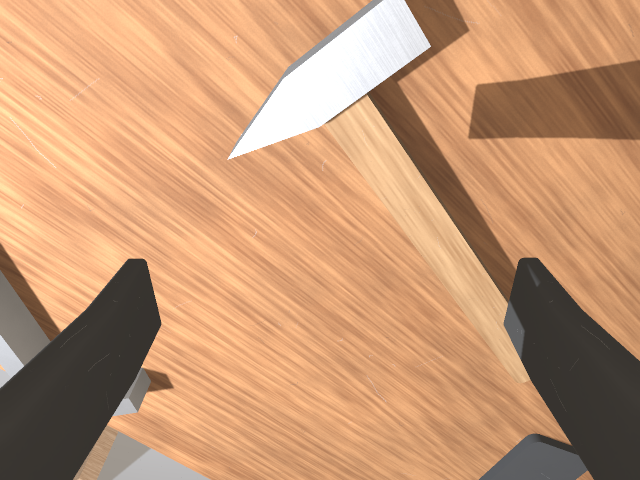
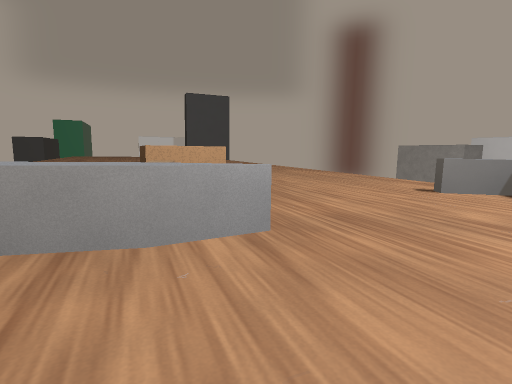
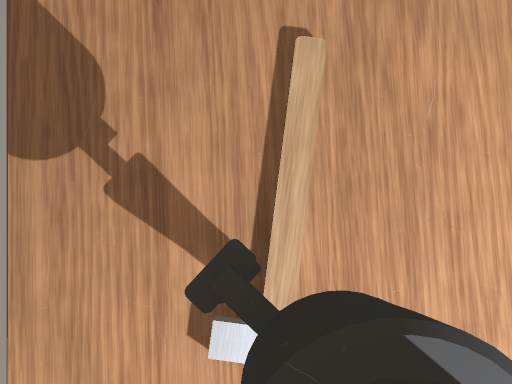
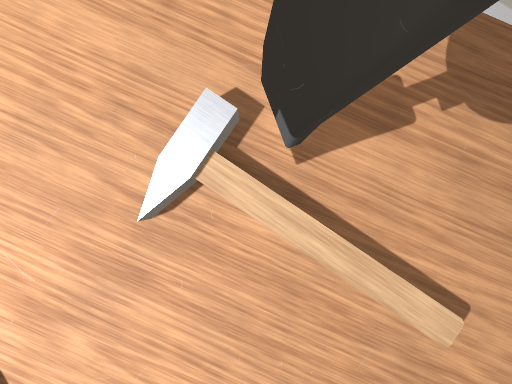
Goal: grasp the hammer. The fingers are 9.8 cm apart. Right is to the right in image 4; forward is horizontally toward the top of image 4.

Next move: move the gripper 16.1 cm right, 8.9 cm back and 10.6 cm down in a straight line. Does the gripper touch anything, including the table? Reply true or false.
false
